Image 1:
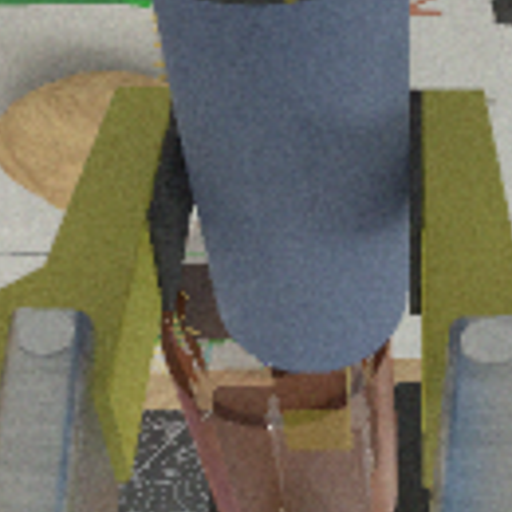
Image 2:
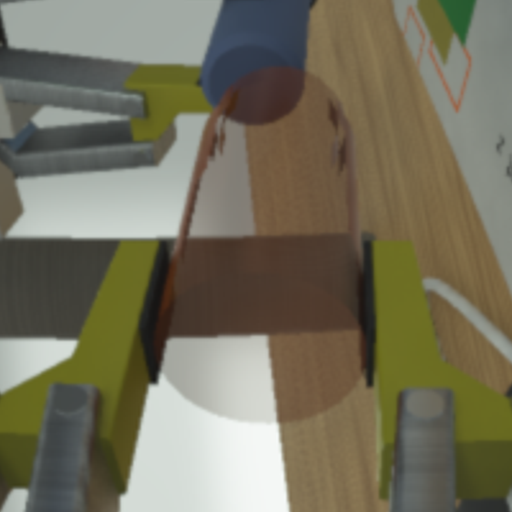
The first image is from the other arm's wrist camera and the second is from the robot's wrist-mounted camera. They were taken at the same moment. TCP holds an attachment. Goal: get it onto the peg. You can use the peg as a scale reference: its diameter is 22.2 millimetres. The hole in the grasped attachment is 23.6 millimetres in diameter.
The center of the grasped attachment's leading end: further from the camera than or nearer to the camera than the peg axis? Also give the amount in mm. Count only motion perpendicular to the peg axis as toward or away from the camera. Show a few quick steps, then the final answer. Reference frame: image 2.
Image 2: leading end at (280, 124), peg at (251, 84)
Image 1: leading end at (266, 281), peg at (313, 297)
Let g be the gap along the axis, d the offset away from image 2's camera, and s the offset to the right in image 2
s ≈ 7.2 mm
In image 2 it looks 7.1 mm out along the axis: 0.46 g + 0.89 d - 0.04 s = 7.1
In image 1 it looks -5.5 mm across the axis (right is positive): -1.0 d - 0.07 s = -5.5
Solving: g = 6.4 mm, d = 5.0 mm
Answer: 5.0 mm further
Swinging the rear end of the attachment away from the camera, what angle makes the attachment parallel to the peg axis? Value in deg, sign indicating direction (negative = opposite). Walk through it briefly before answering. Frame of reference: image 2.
If it were straight, the attachment would be seen about 30° from end-on
It's seen about 29° from end-on
Its rear end leans 30 - 29 = 1° nearer to the camera, so its leading end points further from the camera
Answer: 1
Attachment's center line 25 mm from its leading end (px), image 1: (284, 374)
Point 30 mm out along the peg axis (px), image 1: (326, 409)
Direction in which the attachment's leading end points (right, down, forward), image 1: [-0.02, -0.67, -0.74]
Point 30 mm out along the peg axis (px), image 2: (237, 160)
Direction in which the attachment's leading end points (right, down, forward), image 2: [-0.01, -0.59, 0.81]
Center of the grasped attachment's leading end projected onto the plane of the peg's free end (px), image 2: (282, 109)
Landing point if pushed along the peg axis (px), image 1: (262, 253)
